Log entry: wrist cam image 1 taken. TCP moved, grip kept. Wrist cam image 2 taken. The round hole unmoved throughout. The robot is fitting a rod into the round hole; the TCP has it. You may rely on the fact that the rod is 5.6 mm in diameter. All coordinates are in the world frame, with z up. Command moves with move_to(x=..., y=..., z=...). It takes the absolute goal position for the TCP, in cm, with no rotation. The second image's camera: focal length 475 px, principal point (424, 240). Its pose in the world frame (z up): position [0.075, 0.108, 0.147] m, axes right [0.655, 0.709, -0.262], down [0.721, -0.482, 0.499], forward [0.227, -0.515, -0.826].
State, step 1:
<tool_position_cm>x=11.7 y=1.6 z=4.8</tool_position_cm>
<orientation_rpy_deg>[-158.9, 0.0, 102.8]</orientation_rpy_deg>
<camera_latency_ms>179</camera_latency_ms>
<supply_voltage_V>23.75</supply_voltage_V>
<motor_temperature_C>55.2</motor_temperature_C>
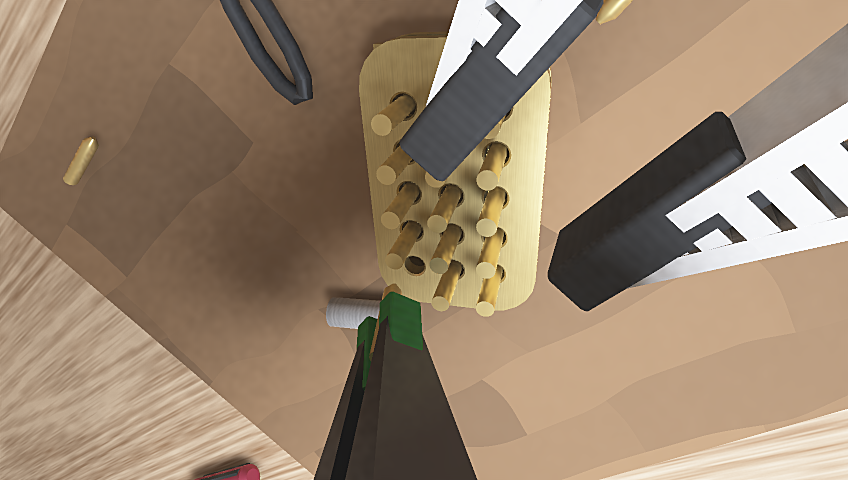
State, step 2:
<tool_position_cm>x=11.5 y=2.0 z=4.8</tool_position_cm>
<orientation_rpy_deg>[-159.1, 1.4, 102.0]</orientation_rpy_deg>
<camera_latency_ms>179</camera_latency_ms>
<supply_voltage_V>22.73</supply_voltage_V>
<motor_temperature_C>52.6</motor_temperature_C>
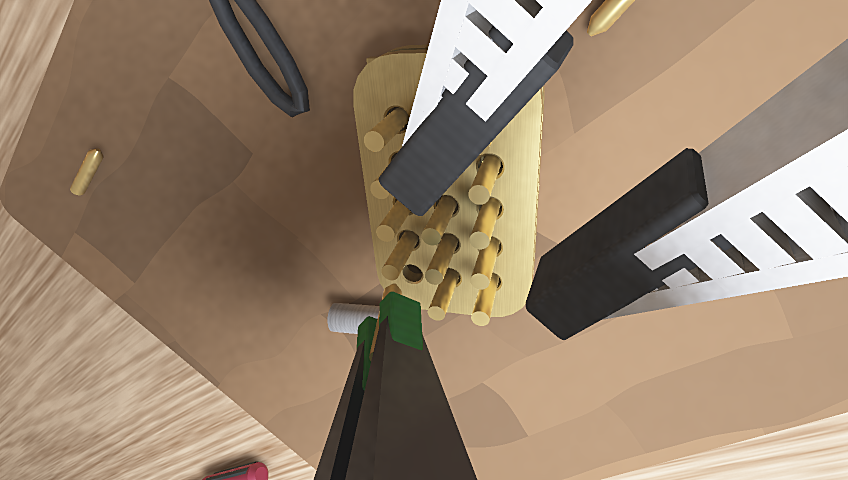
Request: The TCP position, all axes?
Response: x=11.5 y=2.0 z=4.8

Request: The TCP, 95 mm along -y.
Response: move_to(x=11.5, y=-7.5, z=4.8)
